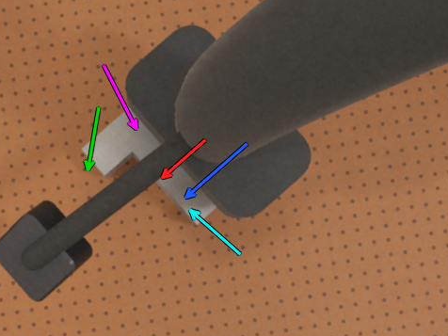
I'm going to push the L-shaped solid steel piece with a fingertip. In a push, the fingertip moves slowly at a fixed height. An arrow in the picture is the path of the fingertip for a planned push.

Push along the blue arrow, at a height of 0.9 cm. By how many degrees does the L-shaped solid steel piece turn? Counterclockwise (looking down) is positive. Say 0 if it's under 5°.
-26
